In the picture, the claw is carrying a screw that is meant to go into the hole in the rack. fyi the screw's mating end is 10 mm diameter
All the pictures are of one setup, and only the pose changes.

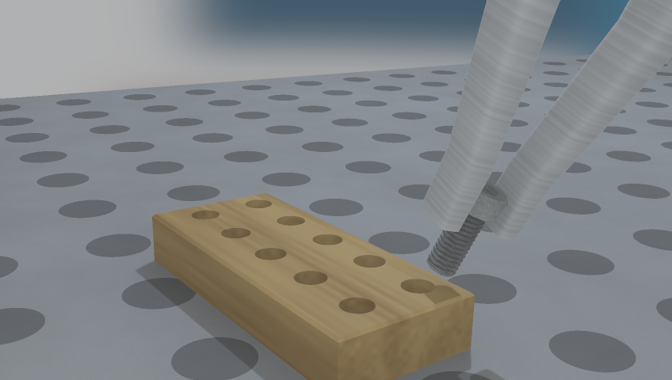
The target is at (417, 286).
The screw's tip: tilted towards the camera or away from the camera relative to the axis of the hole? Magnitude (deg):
Away, 4.9 deg
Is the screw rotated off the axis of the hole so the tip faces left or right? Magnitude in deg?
Left, 23.5 deg
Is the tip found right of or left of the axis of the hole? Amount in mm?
Right, 6.5 mm
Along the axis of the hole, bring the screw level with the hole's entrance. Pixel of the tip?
(439, 285)

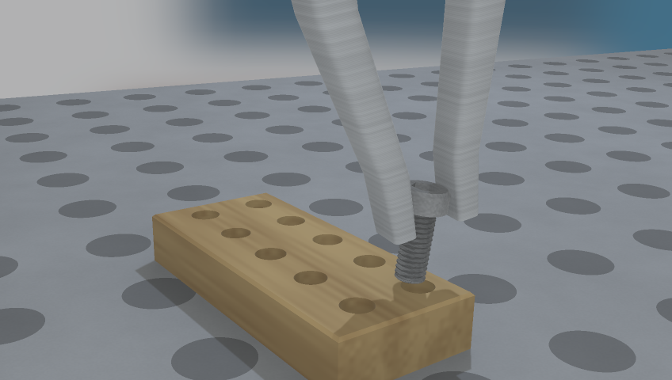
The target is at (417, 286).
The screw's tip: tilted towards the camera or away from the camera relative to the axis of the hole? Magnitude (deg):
Towards, 1.5 deg
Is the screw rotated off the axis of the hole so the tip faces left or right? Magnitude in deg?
Left, 6.7 deg
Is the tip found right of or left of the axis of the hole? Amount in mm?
Left, 2.7 mm
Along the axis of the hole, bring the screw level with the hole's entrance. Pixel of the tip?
(409, 284)

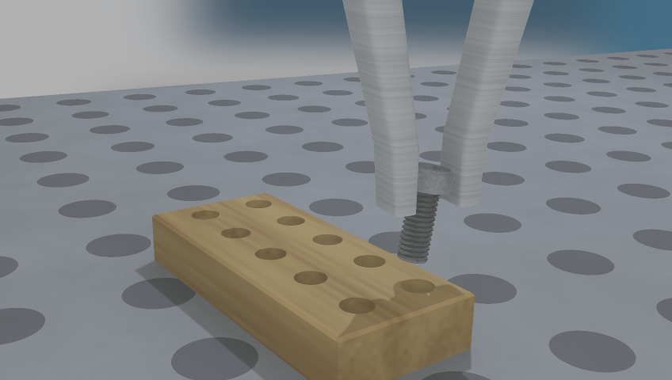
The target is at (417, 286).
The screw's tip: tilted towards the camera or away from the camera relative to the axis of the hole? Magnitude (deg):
Towards, 6.4 deg
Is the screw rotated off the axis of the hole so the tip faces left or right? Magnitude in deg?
Left, 7.4 deg
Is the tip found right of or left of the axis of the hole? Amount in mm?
Left, 2.3 mm
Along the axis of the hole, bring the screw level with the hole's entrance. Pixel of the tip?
(410, 280)

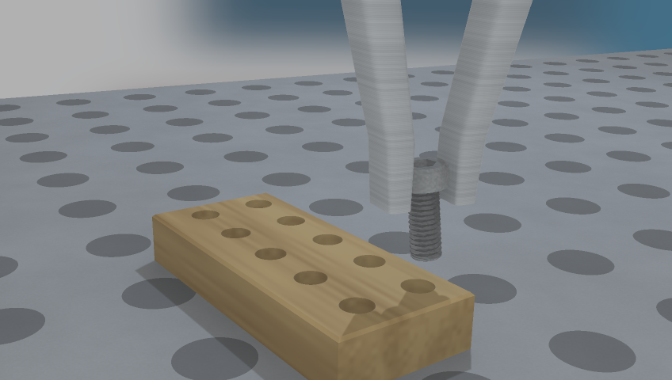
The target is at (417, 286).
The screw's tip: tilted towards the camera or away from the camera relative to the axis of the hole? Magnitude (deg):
Away, 1.6 deg
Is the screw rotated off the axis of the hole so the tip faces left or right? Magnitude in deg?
Right, 5.3 deg
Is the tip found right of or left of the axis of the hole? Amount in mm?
Right, 2.0 mm
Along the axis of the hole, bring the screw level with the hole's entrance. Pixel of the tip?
(424, 284)

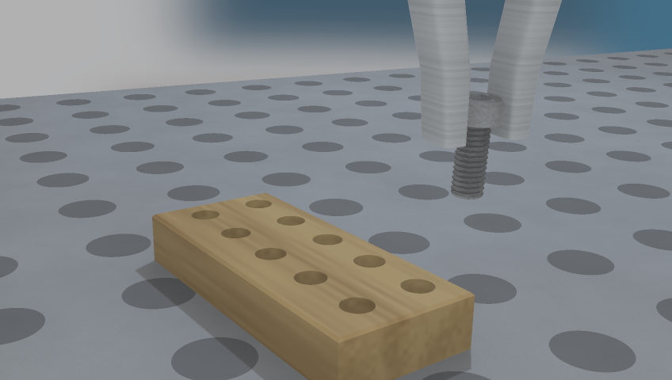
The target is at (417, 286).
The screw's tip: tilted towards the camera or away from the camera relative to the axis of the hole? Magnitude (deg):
Away, 3.3 deg
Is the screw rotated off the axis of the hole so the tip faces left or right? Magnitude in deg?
Left, 2.3 deg
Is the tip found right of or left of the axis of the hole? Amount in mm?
Right, 13.0 mm
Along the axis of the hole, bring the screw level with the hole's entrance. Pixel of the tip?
(459, 286)

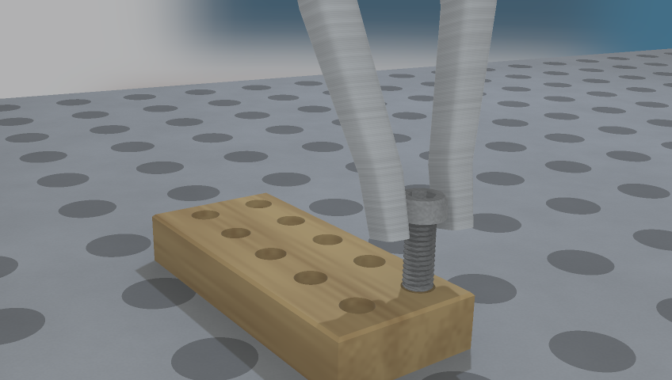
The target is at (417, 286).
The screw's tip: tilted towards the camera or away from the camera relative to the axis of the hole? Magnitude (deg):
Towards, 0.3 deg
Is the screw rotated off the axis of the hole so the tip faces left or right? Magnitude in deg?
Right, 0.2 deg
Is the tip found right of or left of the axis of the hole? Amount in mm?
Left, 0.1 mm
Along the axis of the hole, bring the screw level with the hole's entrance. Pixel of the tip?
(417, 286)

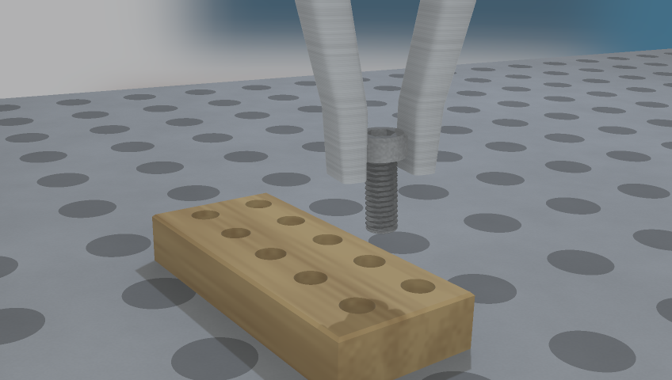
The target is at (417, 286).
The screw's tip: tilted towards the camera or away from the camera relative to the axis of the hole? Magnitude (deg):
Away, 1.5 deg
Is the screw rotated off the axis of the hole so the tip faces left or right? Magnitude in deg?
Right, 2.6 deg
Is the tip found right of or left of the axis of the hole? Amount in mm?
Left, 11.9 mm
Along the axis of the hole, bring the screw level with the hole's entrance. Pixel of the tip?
(379, 287)

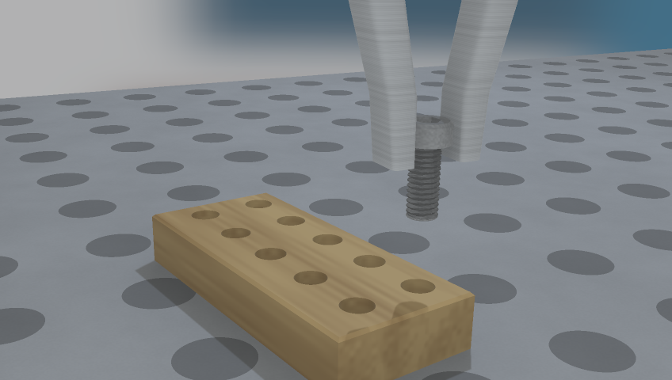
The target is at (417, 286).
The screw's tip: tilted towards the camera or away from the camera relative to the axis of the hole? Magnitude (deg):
0.0 deg
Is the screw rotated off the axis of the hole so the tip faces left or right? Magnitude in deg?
0.0 deg
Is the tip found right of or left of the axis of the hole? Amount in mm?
0.0 mm
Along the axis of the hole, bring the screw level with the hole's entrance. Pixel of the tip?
(417, 286)
